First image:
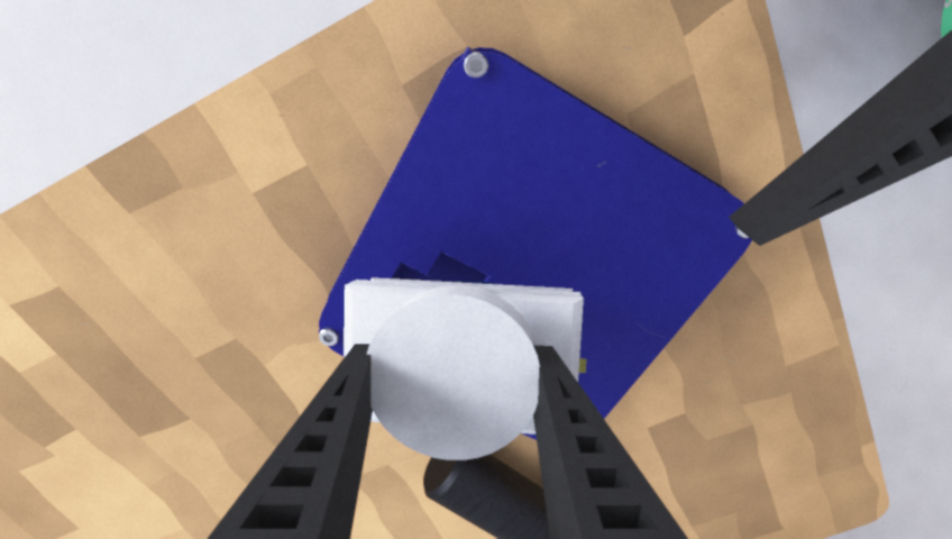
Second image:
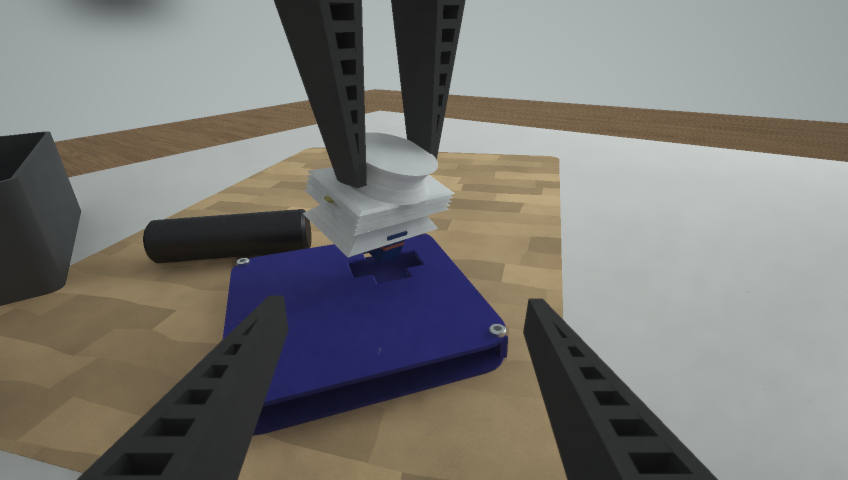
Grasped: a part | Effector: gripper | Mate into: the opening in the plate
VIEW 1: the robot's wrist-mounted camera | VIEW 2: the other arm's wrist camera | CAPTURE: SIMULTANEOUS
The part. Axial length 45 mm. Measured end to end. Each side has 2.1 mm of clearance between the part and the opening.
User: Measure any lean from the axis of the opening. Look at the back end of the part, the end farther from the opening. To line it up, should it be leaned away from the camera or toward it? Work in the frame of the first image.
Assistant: Away

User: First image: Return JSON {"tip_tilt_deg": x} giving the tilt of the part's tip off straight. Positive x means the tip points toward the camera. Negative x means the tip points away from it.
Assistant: {"tip_tilt_deg": -19.6}

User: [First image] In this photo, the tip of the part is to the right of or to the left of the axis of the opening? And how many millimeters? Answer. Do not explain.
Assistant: Right, 10 mm

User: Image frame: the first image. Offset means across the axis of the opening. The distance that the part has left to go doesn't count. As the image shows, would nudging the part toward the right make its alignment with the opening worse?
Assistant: Yes

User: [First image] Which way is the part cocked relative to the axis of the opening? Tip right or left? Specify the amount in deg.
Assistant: Right, 7.2°

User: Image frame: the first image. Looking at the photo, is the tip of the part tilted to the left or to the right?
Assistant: To the right.

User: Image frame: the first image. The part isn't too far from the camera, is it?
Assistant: No, it isn't.

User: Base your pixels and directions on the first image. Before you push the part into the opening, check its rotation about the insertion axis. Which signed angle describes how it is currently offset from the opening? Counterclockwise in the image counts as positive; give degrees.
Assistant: +28.0°

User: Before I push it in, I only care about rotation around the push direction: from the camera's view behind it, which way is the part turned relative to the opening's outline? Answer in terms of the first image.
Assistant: Counterclockwise
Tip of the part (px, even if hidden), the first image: (472, 331)
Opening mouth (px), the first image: (439, 308)
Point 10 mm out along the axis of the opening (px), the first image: (438, 324)
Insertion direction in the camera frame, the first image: [-0.02, -0.44, 0.90]
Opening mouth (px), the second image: (385, 263)
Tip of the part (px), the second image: (368, 241)
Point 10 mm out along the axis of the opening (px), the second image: (383, 244)
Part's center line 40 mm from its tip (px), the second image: (391, 164)
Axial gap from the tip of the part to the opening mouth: 16 mm
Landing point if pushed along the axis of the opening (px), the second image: (371, 271)
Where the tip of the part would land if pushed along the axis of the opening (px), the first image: (471, 304)
